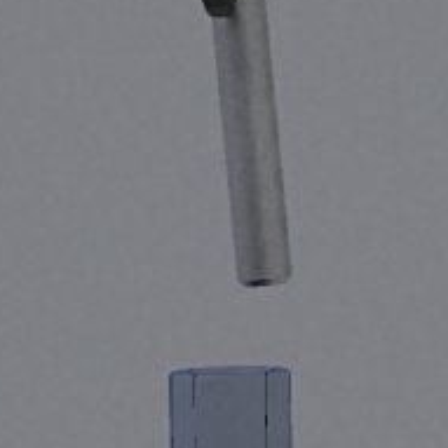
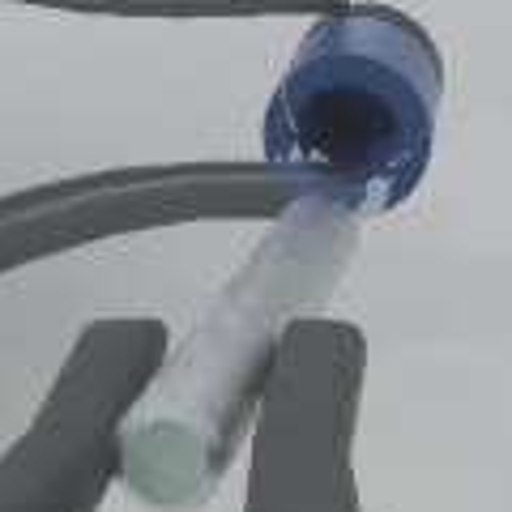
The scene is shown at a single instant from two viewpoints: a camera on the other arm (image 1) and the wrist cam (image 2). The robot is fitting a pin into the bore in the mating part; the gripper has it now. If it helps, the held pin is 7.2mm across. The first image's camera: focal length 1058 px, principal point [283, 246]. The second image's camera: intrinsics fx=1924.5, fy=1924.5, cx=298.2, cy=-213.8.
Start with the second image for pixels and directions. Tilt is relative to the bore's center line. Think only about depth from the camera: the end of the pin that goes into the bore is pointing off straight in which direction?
Away from the camera
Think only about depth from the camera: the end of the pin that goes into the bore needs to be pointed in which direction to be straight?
Toward the camera
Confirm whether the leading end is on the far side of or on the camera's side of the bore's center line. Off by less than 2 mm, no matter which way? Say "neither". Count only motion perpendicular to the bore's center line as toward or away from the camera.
Far side
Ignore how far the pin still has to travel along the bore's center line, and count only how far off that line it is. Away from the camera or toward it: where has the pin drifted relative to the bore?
Away from it
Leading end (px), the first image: [265, 285]
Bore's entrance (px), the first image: [229, 370]
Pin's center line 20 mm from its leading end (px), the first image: [250, 129]
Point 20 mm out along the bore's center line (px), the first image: [226, 216]
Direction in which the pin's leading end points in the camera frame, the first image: [0.10, 1.00, 0.01]
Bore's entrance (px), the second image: [346, 138]
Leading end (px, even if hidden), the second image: [319, 232]
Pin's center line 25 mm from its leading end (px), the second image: [260, 319]
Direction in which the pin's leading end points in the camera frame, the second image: [0.19, -0.03, 0.98]
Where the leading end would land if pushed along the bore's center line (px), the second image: [332, 193]
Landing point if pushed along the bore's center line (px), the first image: [267, 370]
